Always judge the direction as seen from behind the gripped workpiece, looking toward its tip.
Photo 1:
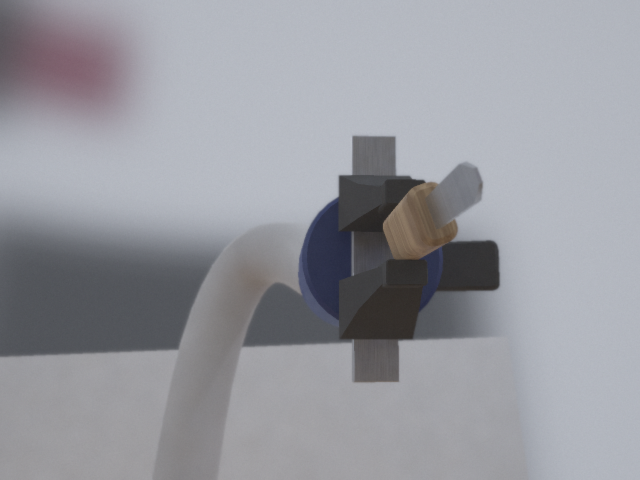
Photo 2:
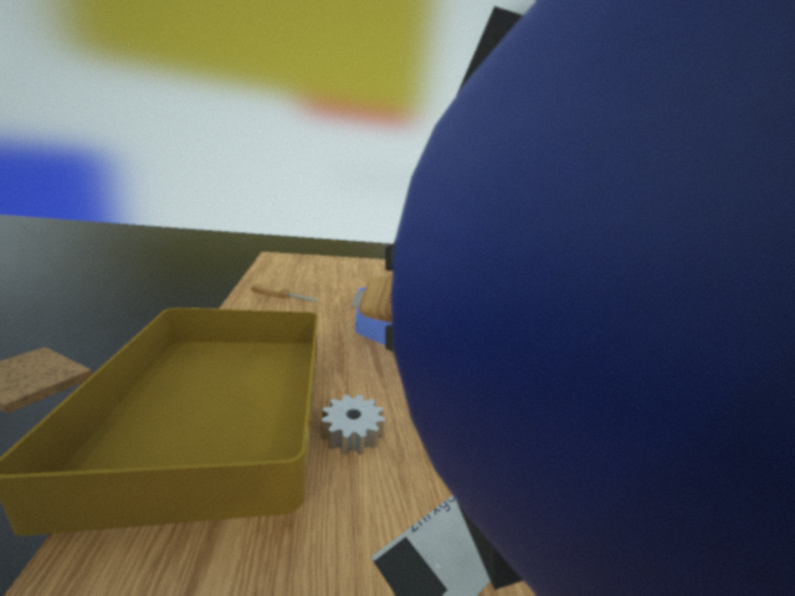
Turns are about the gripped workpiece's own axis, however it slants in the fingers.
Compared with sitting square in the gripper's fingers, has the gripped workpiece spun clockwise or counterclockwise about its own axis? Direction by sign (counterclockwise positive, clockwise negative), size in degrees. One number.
-19.7
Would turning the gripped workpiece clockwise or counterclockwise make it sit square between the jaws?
Counterclockwise
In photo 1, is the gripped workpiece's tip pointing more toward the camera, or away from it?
Toward
